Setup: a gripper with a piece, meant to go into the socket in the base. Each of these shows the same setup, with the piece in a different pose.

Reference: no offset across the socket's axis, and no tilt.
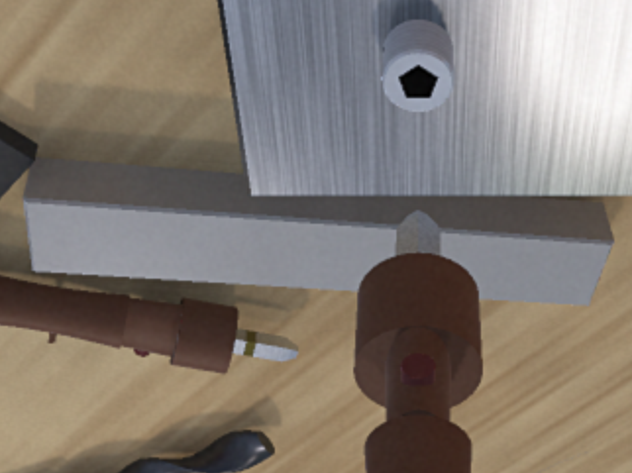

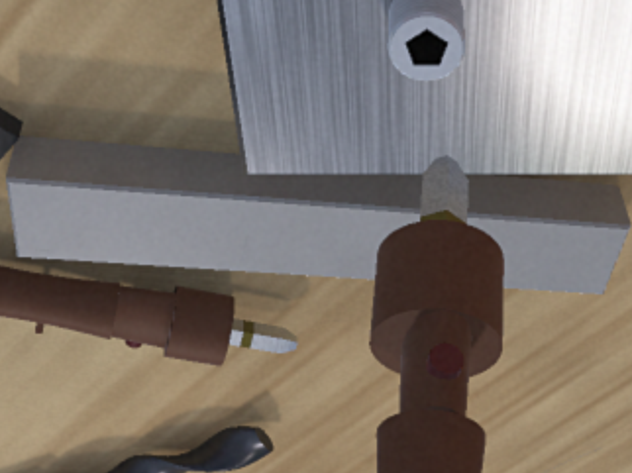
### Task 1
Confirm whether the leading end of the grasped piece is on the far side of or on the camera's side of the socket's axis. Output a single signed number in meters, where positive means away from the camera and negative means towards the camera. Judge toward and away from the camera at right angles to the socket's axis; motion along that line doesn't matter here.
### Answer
0.0000
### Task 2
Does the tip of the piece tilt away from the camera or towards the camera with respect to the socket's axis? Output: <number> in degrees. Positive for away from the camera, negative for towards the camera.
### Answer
-11
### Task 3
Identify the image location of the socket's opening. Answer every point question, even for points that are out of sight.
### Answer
(426, 49)
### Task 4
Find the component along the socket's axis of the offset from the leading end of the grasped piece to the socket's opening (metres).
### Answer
0.0243 m

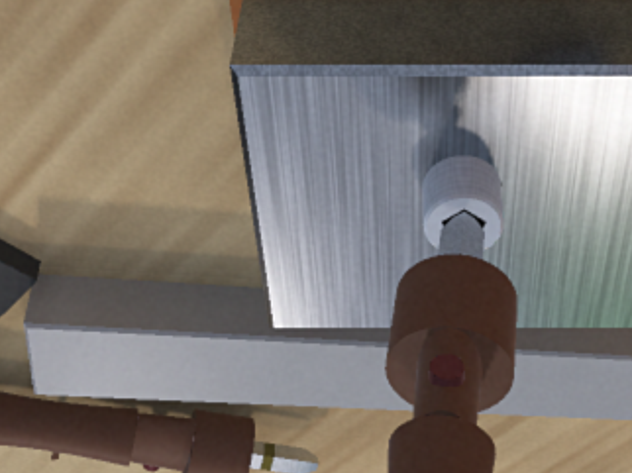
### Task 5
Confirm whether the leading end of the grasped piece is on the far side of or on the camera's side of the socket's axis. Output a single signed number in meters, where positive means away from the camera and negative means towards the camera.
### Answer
-0.0030
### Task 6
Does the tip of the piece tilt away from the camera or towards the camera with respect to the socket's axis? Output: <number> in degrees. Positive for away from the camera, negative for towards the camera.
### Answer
0
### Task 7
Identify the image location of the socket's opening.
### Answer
(463, 227)
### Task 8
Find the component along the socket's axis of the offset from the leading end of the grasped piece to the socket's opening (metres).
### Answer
0.0022 m

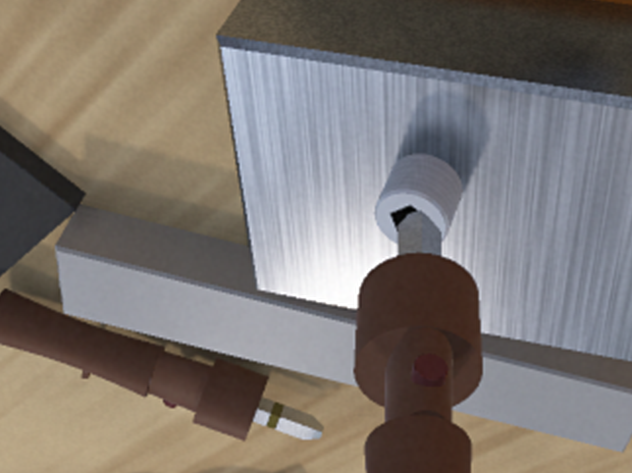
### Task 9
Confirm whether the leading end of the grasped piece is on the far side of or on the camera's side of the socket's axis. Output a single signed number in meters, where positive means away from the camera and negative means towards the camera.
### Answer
-0.0067
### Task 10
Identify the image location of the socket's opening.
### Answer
(410, 222)
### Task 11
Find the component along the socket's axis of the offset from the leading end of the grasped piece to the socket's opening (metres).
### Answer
0.0059 m

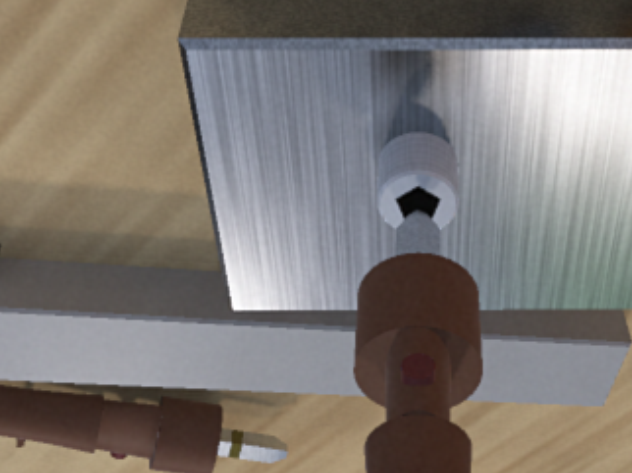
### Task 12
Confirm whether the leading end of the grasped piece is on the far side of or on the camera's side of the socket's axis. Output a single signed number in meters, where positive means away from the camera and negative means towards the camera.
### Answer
0.0000
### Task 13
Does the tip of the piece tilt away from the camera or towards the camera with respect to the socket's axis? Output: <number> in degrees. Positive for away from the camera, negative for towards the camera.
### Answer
0
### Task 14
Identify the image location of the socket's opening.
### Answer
(418, 204)
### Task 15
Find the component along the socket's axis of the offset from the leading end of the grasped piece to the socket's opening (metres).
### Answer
0.0026 m

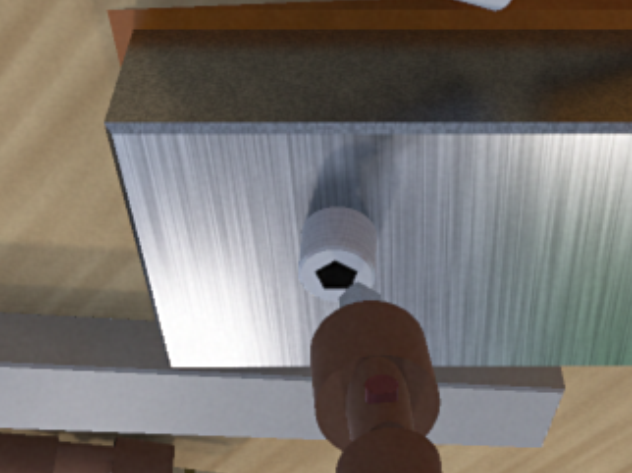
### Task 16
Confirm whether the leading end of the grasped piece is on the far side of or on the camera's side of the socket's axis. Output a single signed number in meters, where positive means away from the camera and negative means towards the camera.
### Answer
-0.0004
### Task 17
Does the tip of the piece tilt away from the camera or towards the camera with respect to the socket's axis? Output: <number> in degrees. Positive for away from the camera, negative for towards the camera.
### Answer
14
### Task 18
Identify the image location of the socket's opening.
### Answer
(336, 276)
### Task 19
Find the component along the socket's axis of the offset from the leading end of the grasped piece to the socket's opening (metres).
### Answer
0.0027 m
